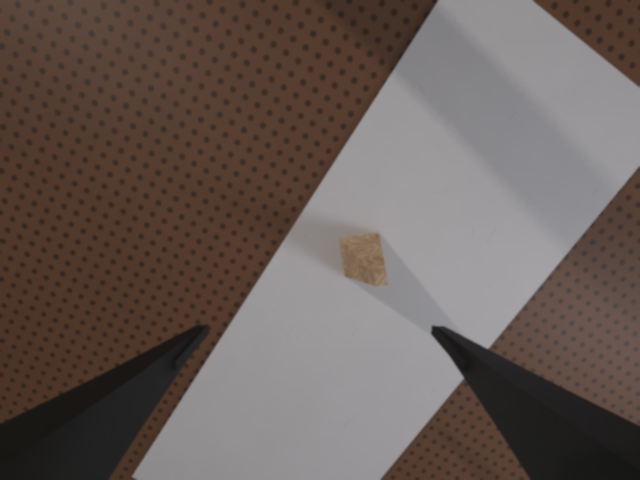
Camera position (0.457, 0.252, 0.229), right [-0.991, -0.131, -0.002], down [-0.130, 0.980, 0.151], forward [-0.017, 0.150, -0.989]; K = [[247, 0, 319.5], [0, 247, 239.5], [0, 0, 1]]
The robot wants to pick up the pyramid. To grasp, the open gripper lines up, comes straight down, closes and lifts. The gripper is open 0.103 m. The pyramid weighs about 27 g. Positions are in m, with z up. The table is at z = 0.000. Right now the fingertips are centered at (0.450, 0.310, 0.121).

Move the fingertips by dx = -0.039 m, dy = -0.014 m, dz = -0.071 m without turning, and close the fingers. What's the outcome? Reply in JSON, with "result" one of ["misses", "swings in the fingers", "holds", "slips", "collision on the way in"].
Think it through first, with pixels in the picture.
Open fingertips: (305, 270) and (444, 270)
Their height above the table: 0.050 m
Way in: clear.
The fingers overlap it by 0.027 m from their tips.
Width at the pads: 0.017 m
Once gripped, the pads press on it about 15° from head-on.
Weight: about 27 g
Center of mass: (365, 260), 0.002 m horizontally from the middle of where it's gripped
The pads can hold that.
Answer: {"result": "holds"}
